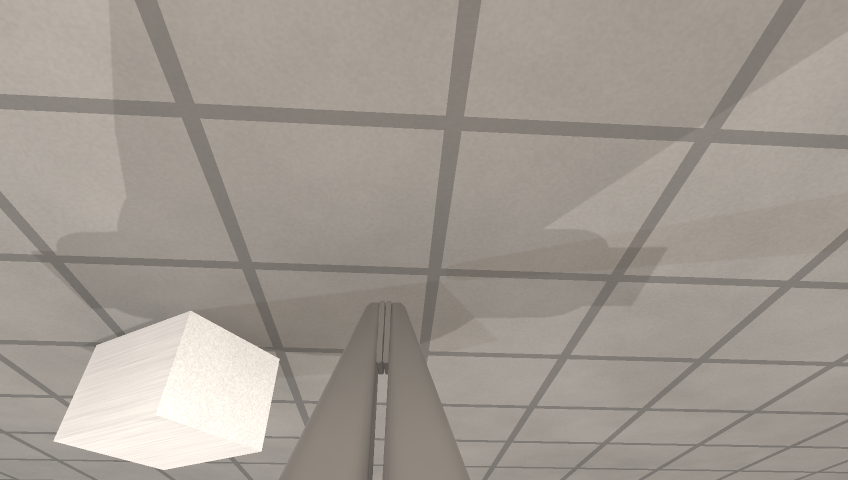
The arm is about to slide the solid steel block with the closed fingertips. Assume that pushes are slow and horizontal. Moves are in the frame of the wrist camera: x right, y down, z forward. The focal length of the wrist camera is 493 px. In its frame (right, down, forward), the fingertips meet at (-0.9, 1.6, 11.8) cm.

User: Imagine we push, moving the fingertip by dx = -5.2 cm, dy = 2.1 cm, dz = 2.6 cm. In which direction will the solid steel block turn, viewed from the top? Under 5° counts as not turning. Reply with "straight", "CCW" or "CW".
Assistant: straight
